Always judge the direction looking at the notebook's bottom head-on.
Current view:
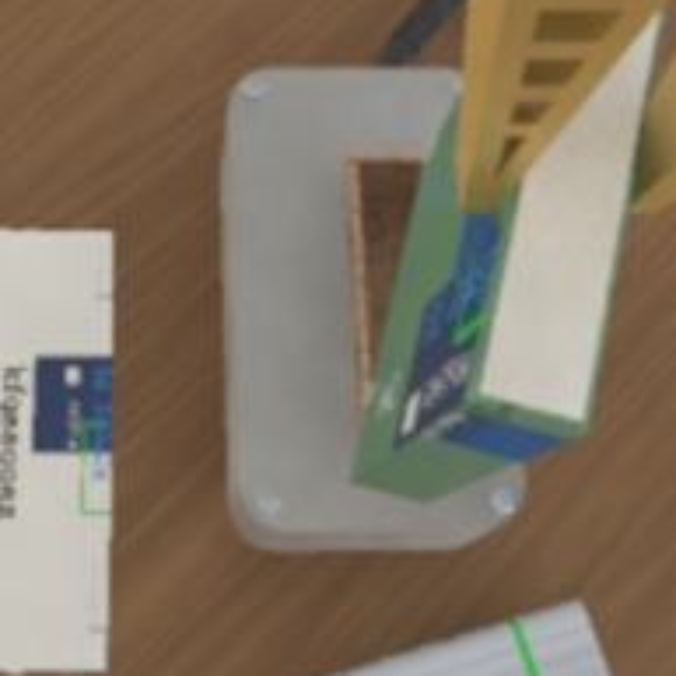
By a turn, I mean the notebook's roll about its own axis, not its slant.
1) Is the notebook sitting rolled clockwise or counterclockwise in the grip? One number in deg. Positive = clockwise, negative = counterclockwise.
-15.6

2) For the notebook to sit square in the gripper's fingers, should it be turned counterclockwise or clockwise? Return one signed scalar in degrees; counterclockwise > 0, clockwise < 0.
-15.6
